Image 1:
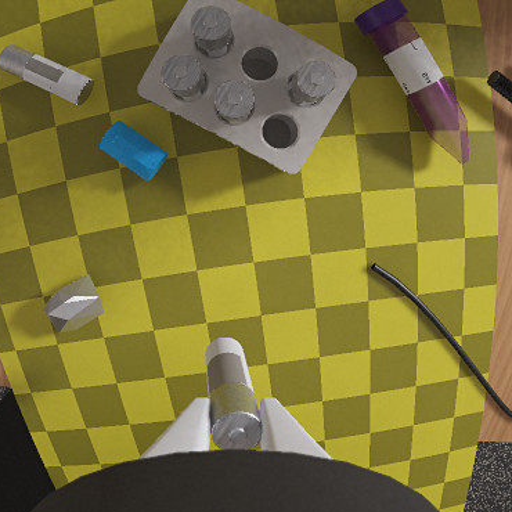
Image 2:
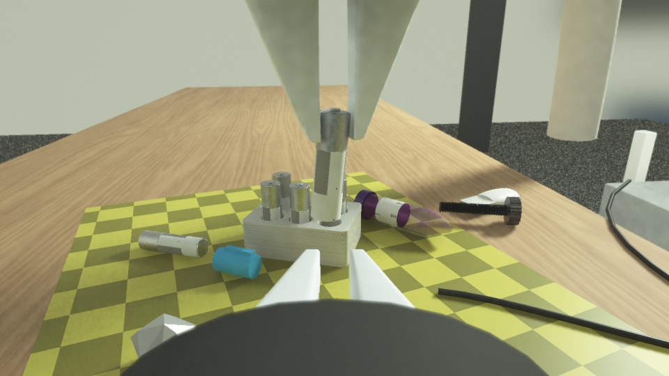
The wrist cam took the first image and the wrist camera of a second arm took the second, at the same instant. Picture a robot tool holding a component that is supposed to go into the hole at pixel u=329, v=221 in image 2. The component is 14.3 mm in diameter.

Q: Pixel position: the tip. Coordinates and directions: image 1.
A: (224, 354)
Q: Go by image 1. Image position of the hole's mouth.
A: (280, 131)
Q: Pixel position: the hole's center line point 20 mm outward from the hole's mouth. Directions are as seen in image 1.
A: (285, 128)
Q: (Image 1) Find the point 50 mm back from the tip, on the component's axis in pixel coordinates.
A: (237, 434)
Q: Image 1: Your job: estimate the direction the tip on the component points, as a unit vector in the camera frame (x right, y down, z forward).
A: [-0.09, -0.39, 0.91]
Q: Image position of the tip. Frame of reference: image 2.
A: (325, 216)
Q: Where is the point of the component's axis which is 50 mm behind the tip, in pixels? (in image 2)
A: (334, 111)
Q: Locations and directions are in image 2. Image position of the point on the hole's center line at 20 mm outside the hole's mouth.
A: (329, 195)
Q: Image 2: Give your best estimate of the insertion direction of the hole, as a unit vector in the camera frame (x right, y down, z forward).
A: [0.00, 0.95, 0.32]
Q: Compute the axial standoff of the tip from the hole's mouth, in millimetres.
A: 40 mm
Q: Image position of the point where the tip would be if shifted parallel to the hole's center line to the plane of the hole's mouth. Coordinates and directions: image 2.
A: (326, 289)
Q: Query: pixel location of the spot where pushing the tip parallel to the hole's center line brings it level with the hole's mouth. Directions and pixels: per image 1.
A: (226, 316)
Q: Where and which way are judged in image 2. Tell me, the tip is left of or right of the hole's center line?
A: left
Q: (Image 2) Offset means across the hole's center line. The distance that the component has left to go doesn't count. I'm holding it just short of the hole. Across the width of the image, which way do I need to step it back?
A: To the right.
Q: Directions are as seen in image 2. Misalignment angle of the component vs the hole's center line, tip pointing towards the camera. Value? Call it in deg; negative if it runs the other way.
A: 1
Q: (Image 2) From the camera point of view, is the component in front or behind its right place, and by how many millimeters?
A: In front, 85 mm
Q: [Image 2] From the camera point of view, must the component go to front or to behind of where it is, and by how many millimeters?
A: To behind, 85 mm
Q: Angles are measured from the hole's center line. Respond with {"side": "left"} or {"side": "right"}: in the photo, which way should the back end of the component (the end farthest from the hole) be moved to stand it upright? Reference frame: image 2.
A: {"side": "left"}
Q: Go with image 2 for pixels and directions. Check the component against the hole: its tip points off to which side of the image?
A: Left
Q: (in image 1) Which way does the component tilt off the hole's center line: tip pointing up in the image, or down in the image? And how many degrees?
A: 0°
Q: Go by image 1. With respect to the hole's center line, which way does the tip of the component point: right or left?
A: left
